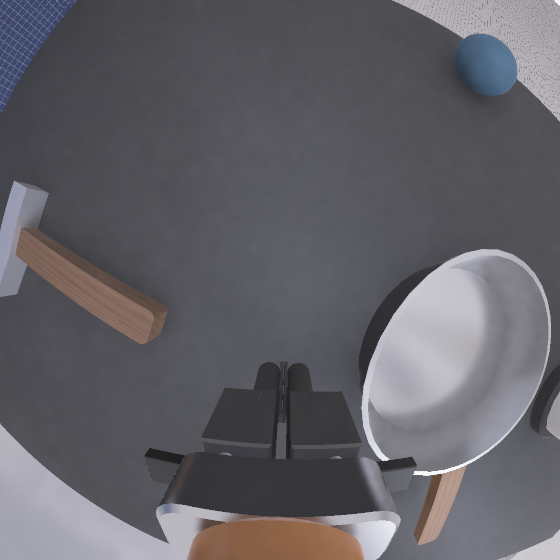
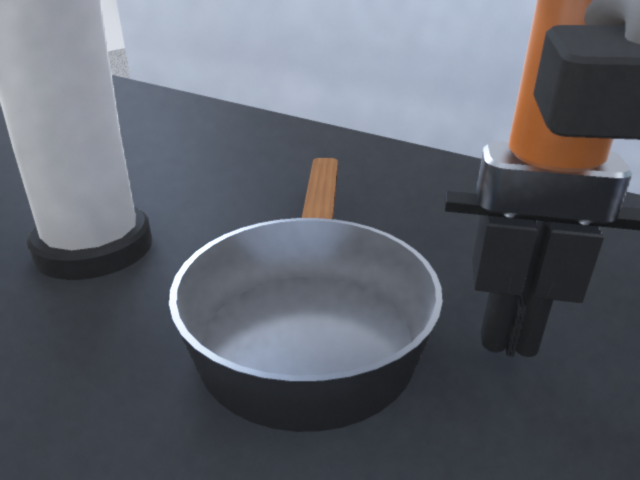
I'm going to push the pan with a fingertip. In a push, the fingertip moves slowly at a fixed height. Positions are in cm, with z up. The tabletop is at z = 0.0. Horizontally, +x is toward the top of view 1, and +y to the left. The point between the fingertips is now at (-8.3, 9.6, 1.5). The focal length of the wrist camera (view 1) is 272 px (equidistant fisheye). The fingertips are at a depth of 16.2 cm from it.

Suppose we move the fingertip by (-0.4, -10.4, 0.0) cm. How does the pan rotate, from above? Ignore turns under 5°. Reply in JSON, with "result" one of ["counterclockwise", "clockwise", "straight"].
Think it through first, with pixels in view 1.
The push goes from (283, 377) to (434, 374).
In view 1, it goes mostly right.
The center of mass is at (452, 372).
The push's line passes through the center of mass.
Pushing right, through the center of mass, slides it with almost no turn.
Answer: {"result": "straight"}
